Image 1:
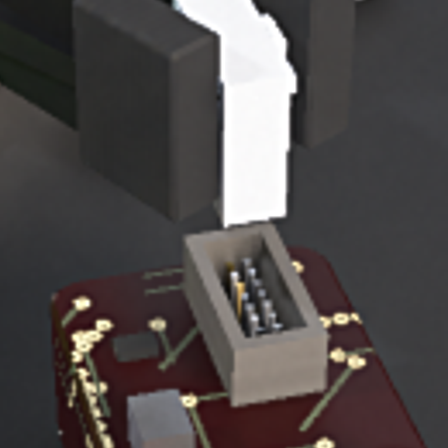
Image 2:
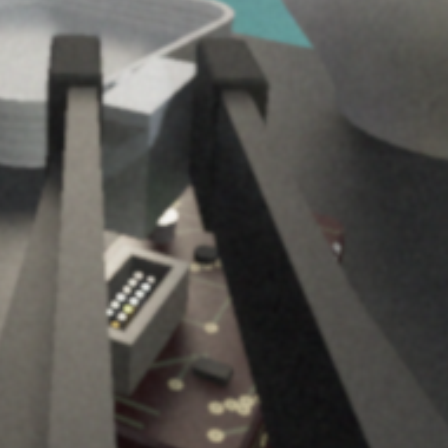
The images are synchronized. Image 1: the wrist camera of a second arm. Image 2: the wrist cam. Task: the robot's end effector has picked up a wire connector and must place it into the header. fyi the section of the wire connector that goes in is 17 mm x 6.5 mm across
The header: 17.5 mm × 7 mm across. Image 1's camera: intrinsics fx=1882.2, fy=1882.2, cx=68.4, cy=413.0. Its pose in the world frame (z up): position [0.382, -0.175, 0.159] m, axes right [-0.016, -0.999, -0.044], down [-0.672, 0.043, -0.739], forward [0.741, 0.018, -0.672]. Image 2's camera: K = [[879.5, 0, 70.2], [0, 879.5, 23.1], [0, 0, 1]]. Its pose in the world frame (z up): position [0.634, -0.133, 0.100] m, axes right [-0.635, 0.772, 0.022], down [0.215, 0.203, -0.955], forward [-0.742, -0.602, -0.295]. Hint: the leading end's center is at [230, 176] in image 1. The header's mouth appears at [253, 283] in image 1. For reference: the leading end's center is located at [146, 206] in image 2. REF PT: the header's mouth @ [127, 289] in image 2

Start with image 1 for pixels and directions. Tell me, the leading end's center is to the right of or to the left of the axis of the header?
Left

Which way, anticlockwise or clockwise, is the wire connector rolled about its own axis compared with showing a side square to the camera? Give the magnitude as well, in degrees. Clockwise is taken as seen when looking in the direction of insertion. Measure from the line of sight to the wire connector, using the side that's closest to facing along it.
17° anticlockwise

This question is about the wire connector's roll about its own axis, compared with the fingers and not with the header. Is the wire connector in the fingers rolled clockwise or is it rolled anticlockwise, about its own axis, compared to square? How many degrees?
27° clockwise

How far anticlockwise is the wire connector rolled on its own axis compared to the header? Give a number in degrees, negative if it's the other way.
1

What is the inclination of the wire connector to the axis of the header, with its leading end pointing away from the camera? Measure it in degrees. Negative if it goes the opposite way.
0
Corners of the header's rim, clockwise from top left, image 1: [202, 242], [261, 232], [307, 327], [245, 338]
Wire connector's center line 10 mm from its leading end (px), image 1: [231, 96]
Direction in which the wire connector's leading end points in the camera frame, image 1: [0.04, 0.74, 0.67]
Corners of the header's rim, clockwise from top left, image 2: [130, 253], [175, 266], [124, 332], [76, 315]
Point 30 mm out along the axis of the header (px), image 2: [137, 87]
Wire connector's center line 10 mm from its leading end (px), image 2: [149, 136]
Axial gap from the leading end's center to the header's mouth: 14 mm
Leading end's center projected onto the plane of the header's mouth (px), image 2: [141, 299]
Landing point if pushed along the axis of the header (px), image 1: [228, 281]

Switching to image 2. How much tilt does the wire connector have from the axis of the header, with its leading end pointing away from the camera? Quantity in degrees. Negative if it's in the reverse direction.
0
